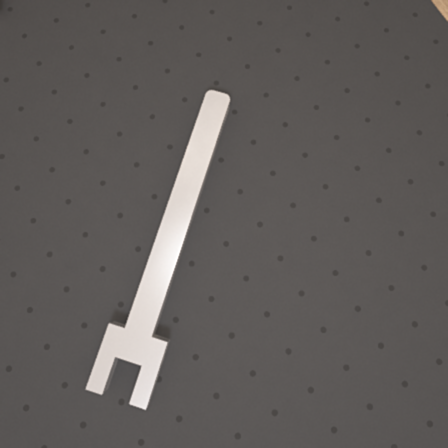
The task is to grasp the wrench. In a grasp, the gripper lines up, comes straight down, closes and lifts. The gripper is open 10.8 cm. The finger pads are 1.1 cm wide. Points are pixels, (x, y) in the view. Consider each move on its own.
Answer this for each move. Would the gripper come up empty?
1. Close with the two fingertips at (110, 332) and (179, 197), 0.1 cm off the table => Yes
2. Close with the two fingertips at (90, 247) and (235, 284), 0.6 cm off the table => No
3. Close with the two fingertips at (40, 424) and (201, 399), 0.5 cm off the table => Yes
